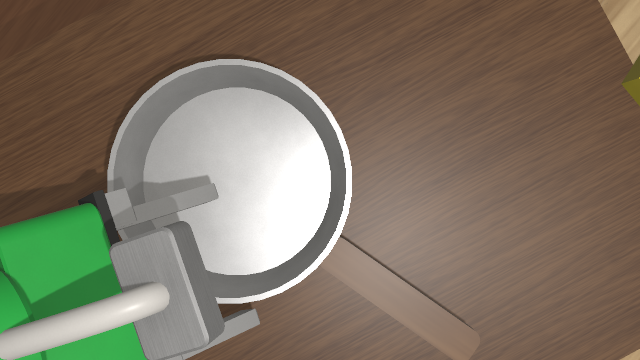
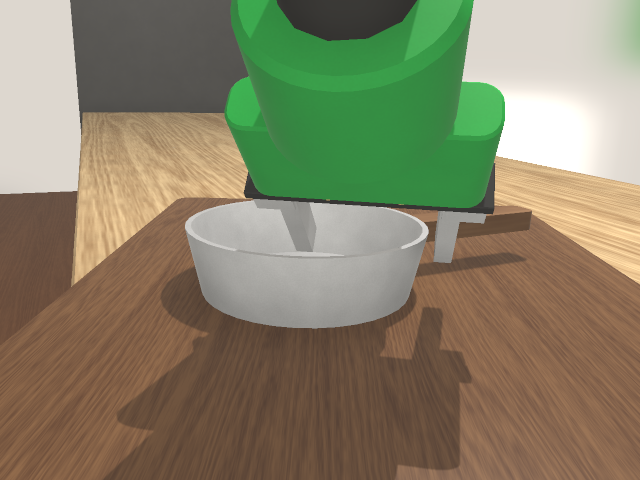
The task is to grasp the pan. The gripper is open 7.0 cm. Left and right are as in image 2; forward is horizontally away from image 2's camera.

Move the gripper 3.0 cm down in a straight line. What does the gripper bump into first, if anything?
The pan
